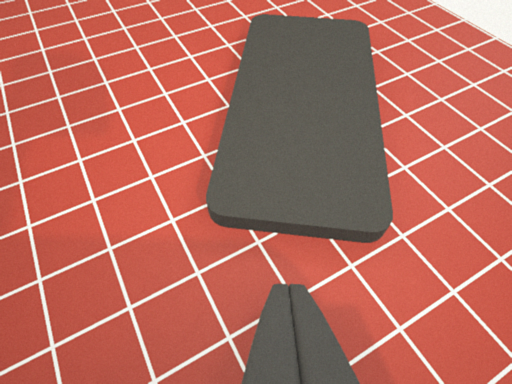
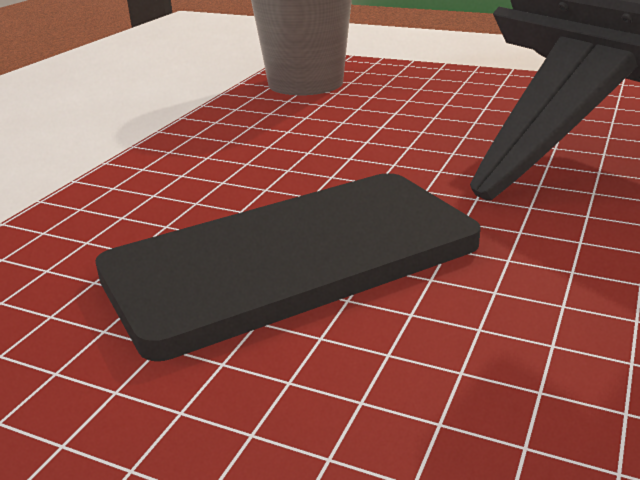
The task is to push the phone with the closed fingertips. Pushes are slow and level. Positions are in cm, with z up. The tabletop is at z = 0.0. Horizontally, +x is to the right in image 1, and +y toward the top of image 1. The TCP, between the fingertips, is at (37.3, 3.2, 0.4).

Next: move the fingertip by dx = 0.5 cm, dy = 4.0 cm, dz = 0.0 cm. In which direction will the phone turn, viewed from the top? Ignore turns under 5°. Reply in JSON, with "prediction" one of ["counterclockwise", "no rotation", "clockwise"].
{"prediction": "no rotation"}

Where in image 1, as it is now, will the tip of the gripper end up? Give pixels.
(295, 192)

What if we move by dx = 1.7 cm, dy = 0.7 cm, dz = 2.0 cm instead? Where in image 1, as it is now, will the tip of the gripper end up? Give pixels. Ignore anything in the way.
(350, 244)
